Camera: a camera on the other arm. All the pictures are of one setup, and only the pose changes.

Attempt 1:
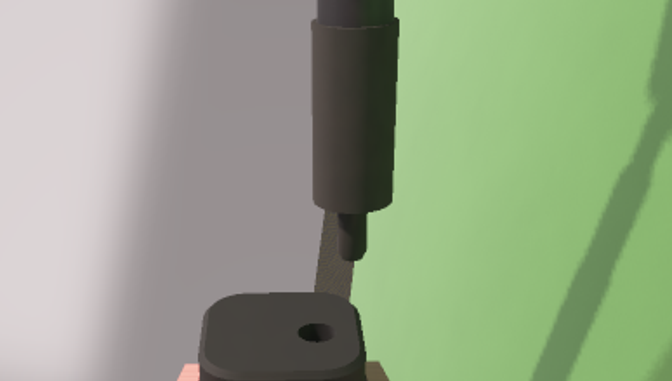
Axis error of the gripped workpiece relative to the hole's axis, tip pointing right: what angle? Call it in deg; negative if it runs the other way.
1

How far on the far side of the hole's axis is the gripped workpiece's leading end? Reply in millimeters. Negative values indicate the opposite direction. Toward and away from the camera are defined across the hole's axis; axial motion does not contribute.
27

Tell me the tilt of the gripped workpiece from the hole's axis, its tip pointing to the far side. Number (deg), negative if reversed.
-2
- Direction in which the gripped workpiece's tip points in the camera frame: [0.03, 0.85, 0.53]
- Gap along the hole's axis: 1 mm

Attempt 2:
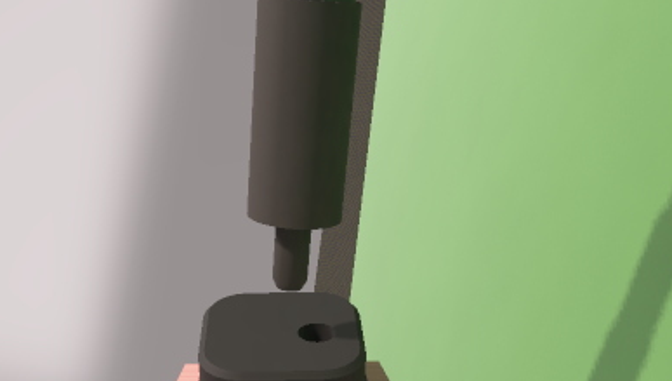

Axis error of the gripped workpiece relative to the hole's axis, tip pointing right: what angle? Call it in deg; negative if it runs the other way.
-4

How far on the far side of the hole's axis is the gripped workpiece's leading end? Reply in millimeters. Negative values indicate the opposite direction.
-2

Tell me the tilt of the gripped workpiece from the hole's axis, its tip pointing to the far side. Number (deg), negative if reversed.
-8
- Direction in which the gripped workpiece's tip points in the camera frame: [-0.07, 0.90, 0.43]
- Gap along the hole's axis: 10 mm

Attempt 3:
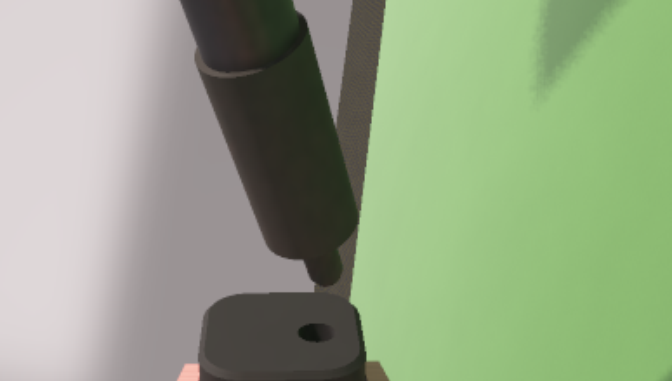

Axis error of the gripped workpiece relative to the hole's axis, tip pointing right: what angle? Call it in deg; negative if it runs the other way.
14

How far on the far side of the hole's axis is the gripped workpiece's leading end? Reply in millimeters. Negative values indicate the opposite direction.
-1

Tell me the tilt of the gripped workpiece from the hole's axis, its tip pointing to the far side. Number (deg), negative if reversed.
19
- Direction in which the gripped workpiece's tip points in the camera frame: [0.27, 0.59, 0.76]
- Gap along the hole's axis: 11 mm

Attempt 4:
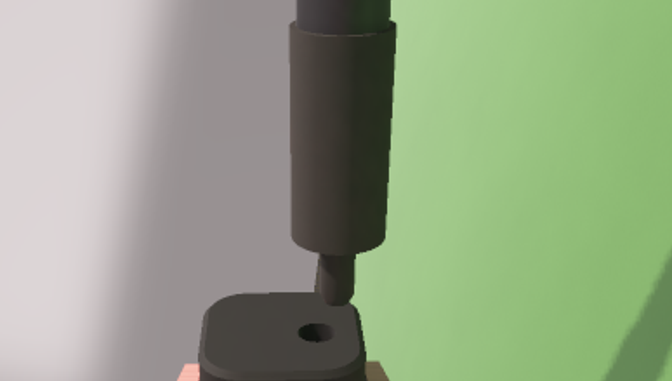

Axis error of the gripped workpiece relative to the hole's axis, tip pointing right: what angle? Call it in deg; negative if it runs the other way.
0

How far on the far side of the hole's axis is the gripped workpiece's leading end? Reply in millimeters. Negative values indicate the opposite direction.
-1

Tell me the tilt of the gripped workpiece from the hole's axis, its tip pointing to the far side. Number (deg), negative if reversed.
0
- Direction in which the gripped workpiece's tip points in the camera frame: [0.01, 0.83, 0.56]
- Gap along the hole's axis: 7 mm
